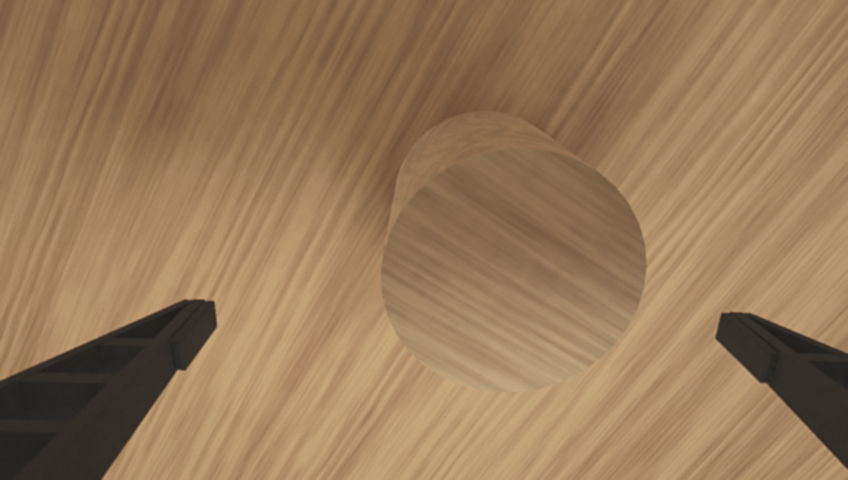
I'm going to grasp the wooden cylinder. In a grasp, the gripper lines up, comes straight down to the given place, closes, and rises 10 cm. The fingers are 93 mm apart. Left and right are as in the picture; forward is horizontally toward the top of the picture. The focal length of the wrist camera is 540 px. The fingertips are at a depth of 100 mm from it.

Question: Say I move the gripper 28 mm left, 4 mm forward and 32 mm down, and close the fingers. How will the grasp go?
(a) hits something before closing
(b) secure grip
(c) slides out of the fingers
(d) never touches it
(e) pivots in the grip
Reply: a

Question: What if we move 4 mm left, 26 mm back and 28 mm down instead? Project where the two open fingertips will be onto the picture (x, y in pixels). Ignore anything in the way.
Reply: [253, 354] and [623, 362]
